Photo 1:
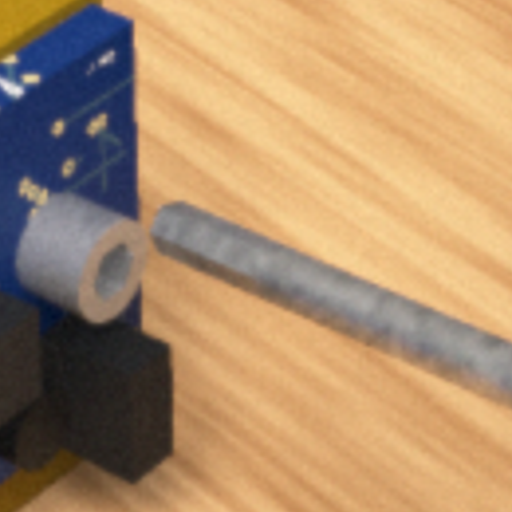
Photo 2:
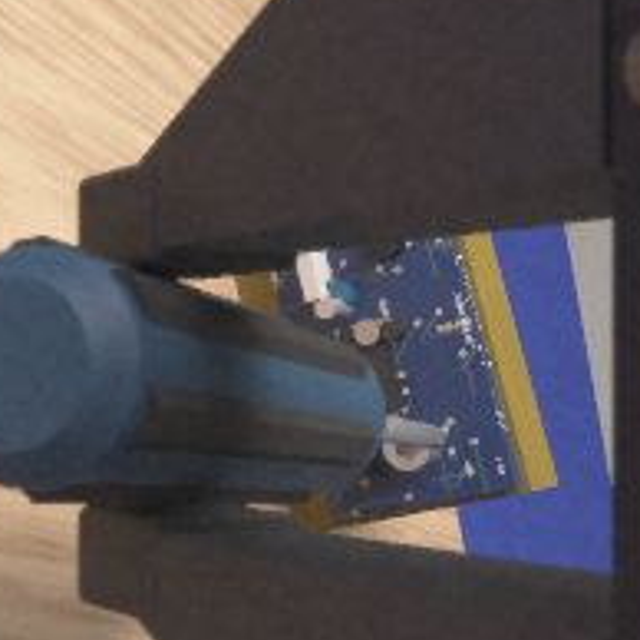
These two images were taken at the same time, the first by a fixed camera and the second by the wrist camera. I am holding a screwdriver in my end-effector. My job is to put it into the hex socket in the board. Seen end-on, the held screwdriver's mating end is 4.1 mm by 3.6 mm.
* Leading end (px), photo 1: (166, 225)
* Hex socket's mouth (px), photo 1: (113, 271)
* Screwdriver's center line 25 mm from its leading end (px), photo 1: (444, 346)
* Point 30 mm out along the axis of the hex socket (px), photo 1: (455, 430)
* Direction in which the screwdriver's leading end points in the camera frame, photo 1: [-0.68, -0.24, 0.69]
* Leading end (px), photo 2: (435, 438)
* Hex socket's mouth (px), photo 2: (406, 447)
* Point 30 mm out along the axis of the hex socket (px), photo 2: (347, 454)
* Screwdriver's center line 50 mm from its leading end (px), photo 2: (347, 422)
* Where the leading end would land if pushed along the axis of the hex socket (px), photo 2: (444, 437)
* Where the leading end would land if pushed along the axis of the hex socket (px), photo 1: (109, 199)
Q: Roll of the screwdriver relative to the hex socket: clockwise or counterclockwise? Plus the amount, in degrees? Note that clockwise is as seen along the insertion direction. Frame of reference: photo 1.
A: Can't tell exactly from this view: probably between 41 deg clockwise and 9 deg clockwise. A closer look or another angle would help.
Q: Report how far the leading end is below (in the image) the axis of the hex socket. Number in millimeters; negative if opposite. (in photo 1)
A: -4.6
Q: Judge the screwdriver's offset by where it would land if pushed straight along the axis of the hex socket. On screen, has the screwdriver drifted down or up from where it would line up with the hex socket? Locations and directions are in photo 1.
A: Up
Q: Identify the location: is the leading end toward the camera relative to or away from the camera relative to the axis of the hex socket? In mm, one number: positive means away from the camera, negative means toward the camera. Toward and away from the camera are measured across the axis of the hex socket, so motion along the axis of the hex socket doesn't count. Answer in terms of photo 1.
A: -4.6
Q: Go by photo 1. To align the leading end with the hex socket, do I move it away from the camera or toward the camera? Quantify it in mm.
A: Away, 4.6 mm
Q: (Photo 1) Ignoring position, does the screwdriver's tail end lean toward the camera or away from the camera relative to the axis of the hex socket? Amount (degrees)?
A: Toward, 5 deg
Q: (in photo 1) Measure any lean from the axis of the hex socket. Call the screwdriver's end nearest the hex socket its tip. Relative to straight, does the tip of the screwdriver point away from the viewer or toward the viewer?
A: away
